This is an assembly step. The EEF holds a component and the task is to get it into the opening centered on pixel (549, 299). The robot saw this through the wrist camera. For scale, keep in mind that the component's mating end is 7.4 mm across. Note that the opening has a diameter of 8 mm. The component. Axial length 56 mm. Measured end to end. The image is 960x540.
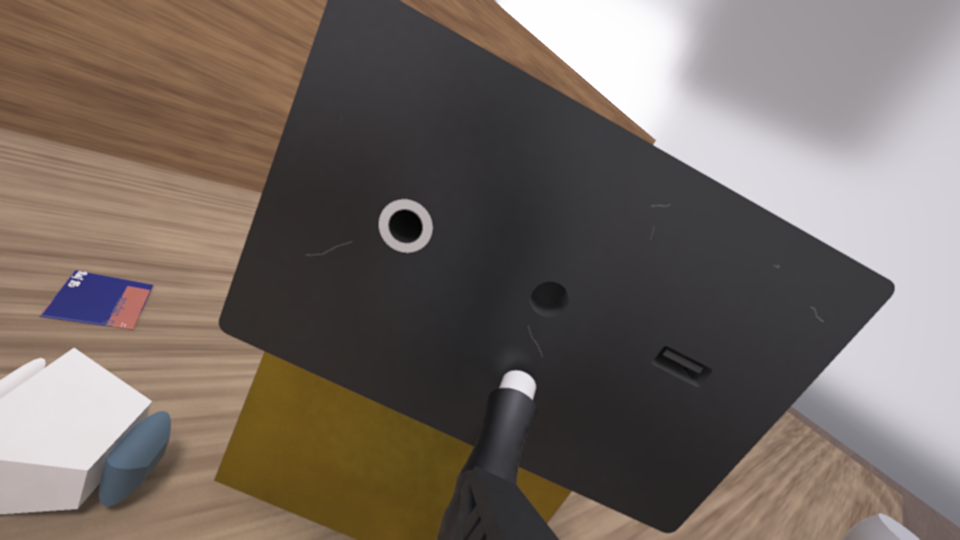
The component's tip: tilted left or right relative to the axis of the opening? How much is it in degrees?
17° right
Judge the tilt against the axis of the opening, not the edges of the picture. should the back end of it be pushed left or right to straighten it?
right
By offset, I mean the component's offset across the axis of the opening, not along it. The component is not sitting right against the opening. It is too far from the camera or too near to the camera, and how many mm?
Too far from the camera, by 18.1 mm.
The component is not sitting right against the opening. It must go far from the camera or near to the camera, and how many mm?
Near to the camera, by 18.1 mm.
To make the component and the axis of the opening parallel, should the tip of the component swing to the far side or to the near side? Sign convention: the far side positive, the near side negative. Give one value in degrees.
10
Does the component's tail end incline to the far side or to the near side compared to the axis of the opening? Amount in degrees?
10° to the far side
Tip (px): [519, 382]
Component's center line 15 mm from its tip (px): [501, 438]
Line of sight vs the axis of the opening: 23°
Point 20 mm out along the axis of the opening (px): [563, 345]
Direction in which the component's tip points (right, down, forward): [0.30, -0.50, 0.81]
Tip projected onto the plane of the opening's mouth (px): [519, 379]
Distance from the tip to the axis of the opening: 20.4 mm
